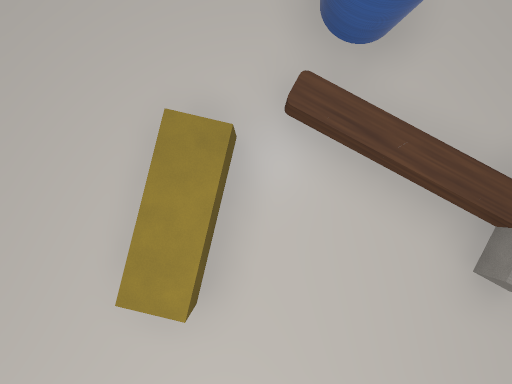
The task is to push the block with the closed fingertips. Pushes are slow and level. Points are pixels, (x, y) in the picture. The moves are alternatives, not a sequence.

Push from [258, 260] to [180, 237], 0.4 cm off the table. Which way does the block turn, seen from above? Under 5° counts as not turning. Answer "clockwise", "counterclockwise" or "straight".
clockwise

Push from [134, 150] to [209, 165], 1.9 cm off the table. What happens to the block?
It slides, and turns clockwise by about 35° (seen from above).

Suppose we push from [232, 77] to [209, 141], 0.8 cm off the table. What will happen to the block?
It slides along with almost no turn.

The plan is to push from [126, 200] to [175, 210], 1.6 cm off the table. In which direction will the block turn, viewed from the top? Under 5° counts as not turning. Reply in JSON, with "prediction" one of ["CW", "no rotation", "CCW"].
{"prediction": "no rotation"}

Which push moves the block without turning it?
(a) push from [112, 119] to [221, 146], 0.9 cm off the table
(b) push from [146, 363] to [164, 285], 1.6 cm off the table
(b)

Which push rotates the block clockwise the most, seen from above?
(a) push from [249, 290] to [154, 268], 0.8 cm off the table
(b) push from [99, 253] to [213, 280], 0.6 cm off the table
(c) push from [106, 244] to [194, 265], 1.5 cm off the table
(a)

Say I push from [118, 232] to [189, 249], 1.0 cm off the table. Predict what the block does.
It slides, and turns counterclockwise by about 35° (seen from above).

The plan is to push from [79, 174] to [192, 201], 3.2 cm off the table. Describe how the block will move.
It slides, and turns clockwise by about 30° (seen from above).

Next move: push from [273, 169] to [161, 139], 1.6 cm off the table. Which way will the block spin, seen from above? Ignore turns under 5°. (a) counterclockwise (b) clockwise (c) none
a

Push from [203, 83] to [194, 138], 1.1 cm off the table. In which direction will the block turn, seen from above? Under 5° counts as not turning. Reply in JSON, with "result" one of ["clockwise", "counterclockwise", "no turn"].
{"result": "no turn"}

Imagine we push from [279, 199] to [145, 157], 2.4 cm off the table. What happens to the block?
It slides, and turns counterclockwise by about 50° (seen from above).
